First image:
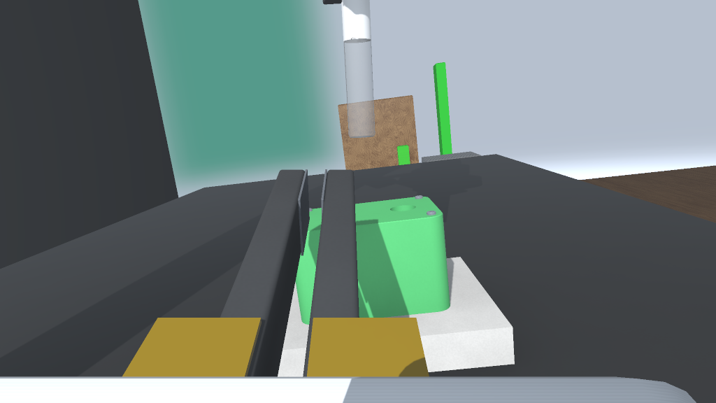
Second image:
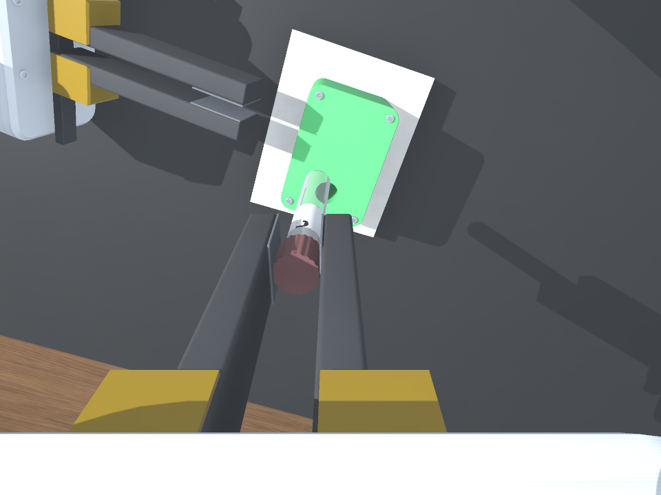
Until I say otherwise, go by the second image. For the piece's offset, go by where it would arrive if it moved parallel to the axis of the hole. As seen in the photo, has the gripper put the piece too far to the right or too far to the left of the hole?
It has put it too far to the left.
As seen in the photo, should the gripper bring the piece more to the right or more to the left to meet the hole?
It should bring it more to the right.
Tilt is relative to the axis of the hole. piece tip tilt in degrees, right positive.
3
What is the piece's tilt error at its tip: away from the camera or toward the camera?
The tip is off by 3° toward the camera.
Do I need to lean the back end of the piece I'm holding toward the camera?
Yes.
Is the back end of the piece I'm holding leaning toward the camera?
No.
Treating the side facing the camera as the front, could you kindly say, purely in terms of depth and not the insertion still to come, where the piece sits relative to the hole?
In front of it
